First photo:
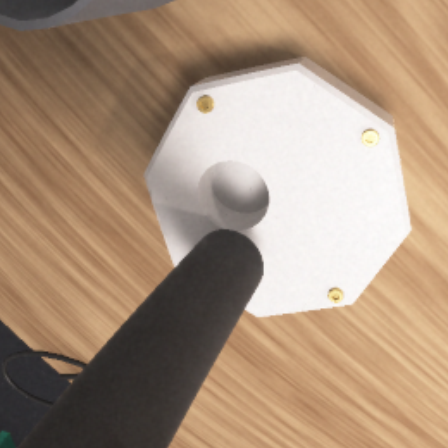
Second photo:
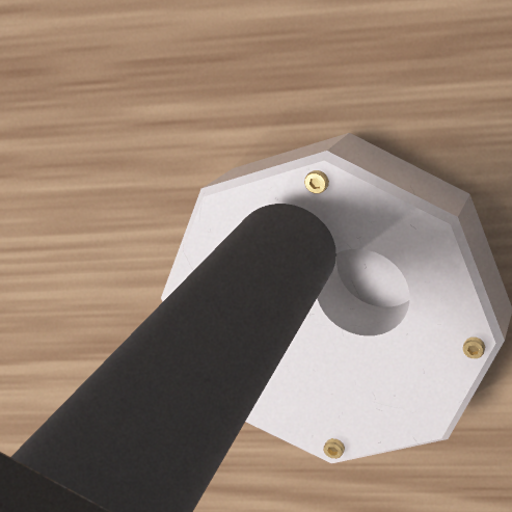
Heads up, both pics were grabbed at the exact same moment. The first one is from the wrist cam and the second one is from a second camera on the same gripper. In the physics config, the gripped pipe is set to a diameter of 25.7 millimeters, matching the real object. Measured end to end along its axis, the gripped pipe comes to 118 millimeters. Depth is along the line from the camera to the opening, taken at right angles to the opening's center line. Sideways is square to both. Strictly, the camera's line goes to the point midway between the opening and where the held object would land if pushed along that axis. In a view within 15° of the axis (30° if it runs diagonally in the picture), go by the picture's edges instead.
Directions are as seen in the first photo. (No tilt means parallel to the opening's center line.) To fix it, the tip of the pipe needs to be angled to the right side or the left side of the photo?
It needs to be angled to the left side.
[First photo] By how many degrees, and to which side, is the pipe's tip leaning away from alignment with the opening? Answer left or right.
5.5 degrees, right
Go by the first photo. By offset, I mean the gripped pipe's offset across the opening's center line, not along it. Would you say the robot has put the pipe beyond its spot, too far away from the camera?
Yes
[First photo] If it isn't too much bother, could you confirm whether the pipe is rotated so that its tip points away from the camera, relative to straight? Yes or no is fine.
Yes
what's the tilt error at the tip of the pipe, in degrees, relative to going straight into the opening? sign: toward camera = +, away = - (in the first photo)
-2.0°
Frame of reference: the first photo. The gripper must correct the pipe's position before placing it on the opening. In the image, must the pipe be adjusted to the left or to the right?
To the left
